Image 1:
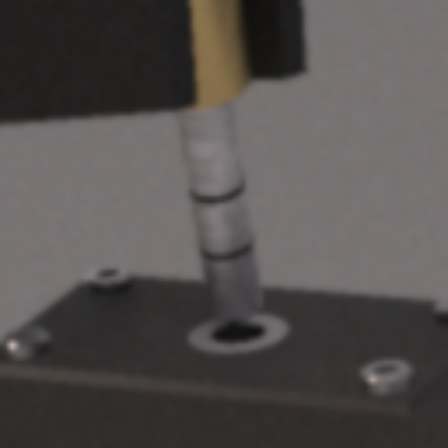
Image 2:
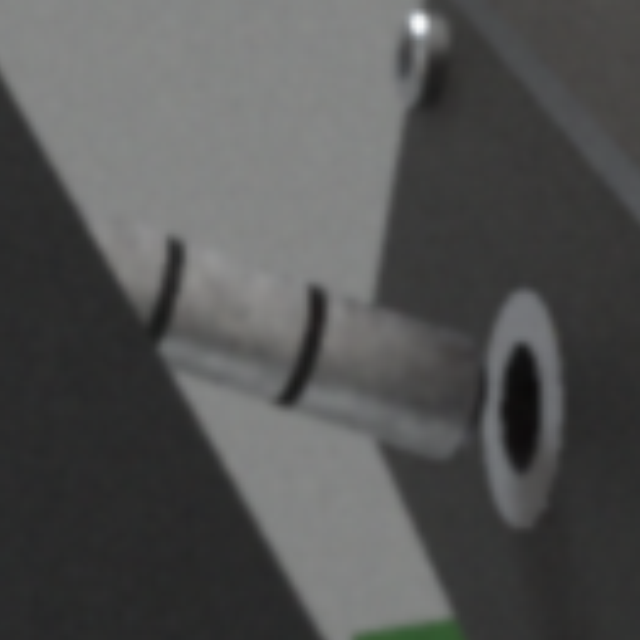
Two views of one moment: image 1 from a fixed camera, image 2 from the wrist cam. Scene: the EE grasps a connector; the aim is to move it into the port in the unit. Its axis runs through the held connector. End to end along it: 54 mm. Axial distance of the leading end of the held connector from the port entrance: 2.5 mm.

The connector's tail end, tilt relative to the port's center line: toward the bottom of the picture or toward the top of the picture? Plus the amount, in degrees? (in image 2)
Up, 12°
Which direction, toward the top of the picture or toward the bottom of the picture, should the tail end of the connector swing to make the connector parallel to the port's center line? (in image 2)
Down
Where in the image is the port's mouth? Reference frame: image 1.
(238, 333)
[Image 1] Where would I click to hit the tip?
(237, 312)
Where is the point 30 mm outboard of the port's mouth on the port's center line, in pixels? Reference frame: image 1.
(213, 79)
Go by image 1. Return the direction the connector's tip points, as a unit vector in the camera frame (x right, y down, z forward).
[0.16, 0.69, 0.71]
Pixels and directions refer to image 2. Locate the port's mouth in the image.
(521, 407)
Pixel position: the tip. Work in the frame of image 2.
(470, 404)
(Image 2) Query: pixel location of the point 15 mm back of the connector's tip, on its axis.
(191, 309)
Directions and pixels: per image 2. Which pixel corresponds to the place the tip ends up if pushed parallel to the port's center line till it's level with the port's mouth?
(520, 409)
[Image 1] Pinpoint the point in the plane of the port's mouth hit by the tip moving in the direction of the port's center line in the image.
(239, 333)
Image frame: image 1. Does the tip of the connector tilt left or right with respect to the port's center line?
Right
